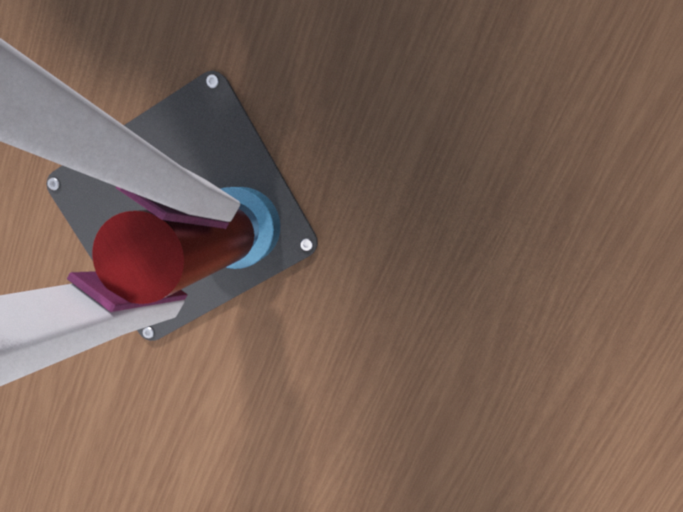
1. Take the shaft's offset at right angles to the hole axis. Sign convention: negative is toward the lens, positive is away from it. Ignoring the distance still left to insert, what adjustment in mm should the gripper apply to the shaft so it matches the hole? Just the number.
3.7
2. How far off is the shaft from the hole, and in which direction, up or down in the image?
1.4 mm down
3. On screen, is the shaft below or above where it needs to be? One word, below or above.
below
